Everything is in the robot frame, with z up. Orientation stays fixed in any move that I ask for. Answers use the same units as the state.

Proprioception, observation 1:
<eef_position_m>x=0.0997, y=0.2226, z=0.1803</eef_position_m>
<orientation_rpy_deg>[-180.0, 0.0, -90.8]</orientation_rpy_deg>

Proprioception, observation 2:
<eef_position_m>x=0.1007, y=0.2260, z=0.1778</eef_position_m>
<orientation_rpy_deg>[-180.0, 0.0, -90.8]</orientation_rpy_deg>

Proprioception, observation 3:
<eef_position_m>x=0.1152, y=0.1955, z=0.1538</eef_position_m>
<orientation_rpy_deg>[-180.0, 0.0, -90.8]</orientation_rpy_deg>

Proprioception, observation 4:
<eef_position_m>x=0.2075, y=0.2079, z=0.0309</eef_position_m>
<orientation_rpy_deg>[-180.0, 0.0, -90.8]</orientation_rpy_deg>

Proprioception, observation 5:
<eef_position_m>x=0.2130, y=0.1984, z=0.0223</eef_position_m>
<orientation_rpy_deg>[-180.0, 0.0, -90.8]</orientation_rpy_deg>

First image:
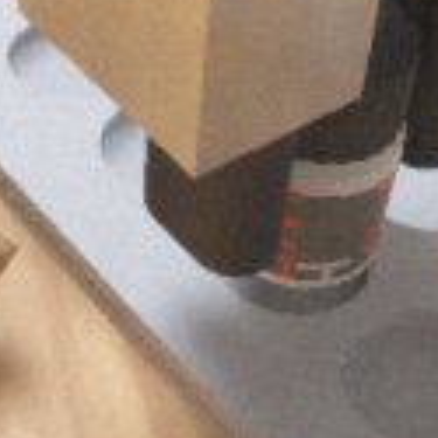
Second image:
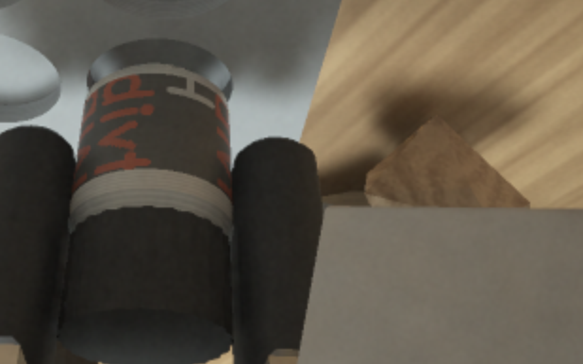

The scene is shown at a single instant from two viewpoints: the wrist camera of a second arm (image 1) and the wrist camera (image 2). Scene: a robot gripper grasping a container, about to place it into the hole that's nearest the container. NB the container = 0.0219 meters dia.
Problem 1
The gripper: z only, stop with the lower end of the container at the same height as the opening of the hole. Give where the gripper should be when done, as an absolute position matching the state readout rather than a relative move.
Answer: x=0.2130, y=0.1984, z=0.0195

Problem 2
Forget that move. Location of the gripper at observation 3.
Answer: x=0.1152, y=0.1955, z=0.1538

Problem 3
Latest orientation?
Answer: [-180.0, 0.0, -90.8]
